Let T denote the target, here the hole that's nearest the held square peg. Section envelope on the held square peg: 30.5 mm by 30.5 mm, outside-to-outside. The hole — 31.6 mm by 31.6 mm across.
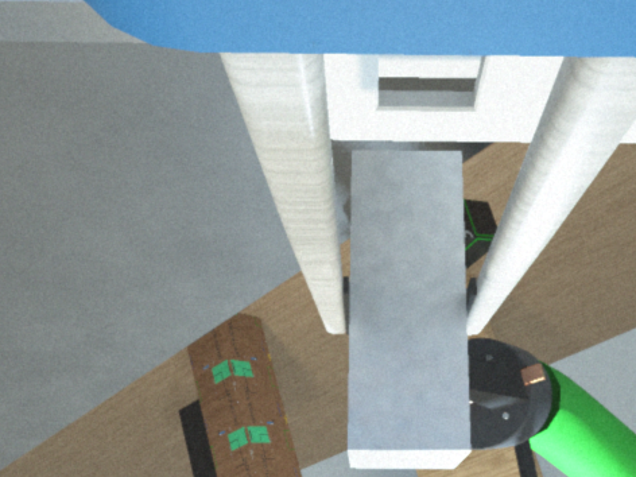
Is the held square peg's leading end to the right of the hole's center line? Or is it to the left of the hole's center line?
Left
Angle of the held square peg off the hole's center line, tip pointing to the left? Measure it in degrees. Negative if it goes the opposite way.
0
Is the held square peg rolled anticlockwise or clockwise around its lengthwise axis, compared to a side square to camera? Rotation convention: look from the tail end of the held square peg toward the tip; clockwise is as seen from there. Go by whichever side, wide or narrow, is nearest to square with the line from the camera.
Clockwise
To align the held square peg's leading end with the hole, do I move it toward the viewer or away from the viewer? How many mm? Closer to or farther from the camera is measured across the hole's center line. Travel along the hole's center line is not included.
Toward, 6 mm
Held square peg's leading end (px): (403, 183)
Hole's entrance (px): (430, 71)
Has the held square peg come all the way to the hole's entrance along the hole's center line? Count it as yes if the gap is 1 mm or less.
No
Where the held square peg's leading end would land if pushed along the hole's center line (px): (402, 89)
